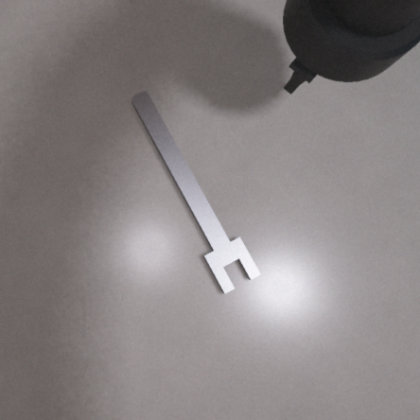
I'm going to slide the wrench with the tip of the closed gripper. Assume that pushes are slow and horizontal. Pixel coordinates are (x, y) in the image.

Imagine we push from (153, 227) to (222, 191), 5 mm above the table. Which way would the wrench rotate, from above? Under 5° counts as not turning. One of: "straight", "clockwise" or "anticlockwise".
anticlockwise
